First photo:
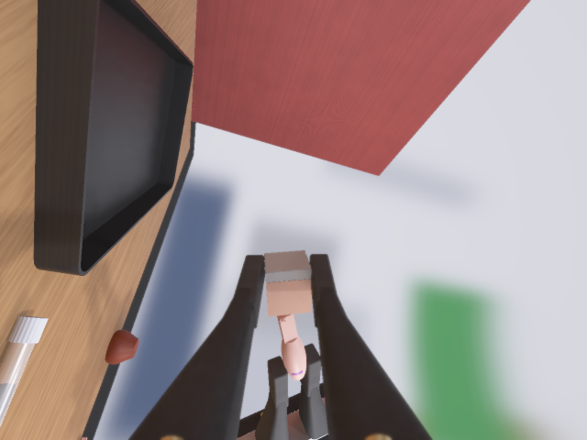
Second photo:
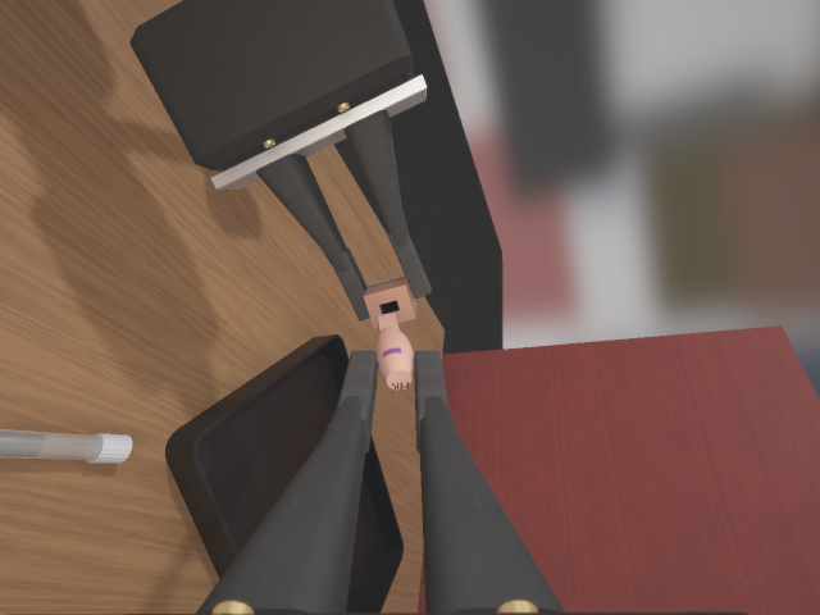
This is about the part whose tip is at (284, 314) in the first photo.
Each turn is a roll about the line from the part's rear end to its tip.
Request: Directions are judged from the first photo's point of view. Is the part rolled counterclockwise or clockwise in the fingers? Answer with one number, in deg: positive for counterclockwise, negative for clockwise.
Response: 0
